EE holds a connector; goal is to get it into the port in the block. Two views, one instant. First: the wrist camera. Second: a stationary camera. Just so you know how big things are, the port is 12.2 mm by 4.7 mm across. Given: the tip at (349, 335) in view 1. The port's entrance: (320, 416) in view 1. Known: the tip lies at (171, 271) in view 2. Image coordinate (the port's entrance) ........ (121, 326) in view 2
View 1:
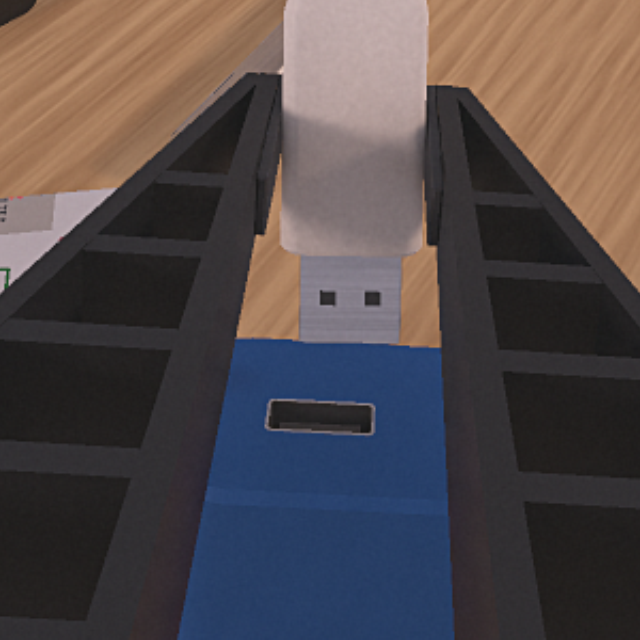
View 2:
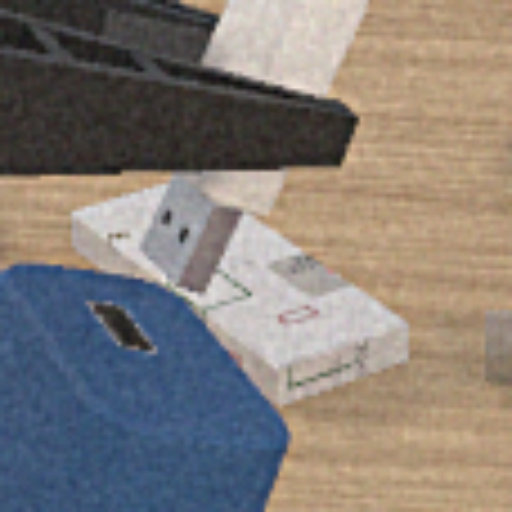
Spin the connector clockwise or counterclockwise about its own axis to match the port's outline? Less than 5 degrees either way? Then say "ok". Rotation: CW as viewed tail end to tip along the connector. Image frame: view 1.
ok

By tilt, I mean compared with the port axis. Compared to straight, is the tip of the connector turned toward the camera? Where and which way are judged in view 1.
Yes

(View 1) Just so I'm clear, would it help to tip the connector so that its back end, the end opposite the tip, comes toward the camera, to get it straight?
Yes

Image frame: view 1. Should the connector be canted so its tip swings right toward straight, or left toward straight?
Left

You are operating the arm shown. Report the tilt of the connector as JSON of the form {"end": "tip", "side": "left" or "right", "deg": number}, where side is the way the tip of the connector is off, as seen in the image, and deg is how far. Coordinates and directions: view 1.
{"end": "tip", "side": "right", "deg": 2}

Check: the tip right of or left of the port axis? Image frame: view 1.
right

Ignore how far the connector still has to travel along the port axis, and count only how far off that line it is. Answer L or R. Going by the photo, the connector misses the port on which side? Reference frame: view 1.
R

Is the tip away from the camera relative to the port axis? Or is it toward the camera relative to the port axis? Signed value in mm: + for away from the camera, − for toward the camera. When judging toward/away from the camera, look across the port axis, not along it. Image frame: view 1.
2.6
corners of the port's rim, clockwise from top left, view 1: (271, 400), (372, 405), (371, 433), (267, 428)
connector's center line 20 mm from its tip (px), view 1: (353, 173)
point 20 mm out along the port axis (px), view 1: (329, 269)
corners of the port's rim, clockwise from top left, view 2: (87, 302), (120, 306), (155, 351), (121, 347)
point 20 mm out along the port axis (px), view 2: (170, 183)
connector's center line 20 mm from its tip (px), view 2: (238, 128)
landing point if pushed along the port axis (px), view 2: (147, 339)
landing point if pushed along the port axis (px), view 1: (345, 403)

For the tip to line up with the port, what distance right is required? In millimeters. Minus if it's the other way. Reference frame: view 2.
-3.7

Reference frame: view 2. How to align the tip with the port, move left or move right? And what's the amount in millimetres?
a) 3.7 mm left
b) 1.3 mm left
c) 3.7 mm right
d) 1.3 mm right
a
